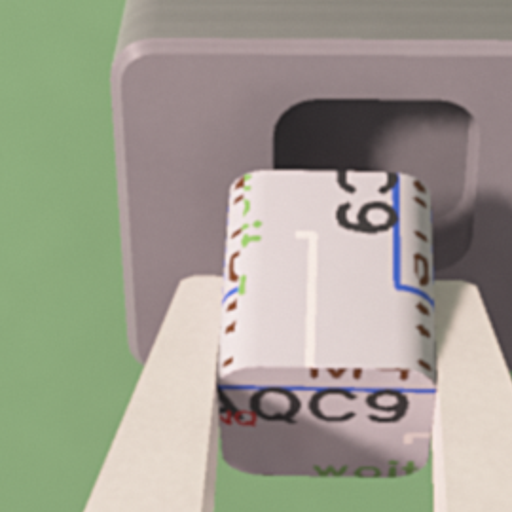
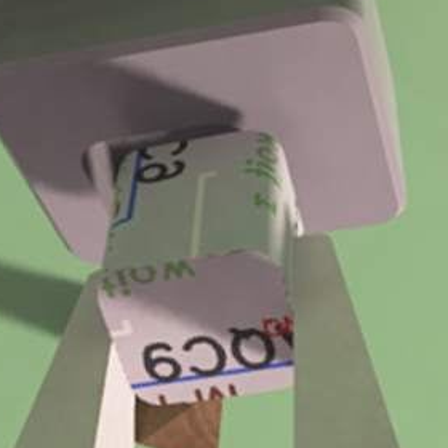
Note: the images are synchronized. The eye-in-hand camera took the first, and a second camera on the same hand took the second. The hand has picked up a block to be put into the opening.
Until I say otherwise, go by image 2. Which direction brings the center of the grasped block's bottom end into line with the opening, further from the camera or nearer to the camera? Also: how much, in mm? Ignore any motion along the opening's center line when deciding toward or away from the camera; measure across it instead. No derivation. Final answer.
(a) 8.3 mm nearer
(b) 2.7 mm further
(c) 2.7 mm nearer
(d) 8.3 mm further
b

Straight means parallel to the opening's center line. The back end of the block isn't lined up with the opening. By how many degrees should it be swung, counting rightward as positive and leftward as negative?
+3°

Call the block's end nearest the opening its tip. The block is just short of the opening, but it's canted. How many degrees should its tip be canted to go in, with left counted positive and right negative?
+3°

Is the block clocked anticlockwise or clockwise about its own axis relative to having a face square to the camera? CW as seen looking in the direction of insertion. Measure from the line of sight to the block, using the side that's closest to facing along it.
anticlockwise

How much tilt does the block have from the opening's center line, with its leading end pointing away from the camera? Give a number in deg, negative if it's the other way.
19

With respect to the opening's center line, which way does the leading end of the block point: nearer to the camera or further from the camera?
further
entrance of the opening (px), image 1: (374, 188)
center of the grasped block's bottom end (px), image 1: (329, 233)
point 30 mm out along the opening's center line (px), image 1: (387, 388)
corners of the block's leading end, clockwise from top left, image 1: (228, 169), (433, 173), (421, 291), (235, 287)
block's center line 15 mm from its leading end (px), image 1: (326, 369)
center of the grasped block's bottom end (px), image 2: (213, 206)
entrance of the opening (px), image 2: (179, 183)
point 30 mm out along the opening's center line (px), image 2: (178, 424)
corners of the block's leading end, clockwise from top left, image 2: (110, 153), (276, 124), (310, 257), (154, 282)
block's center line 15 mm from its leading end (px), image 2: (205, 294)
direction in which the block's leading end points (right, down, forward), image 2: [0.05, -0.57, 0.82]
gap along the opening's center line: 5.2 mm
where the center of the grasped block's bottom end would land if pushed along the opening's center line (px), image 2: (212, 169)
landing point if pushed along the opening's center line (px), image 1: (328, 203)

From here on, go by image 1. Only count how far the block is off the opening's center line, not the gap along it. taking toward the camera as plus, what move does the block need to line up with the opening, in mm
+1.5 mm
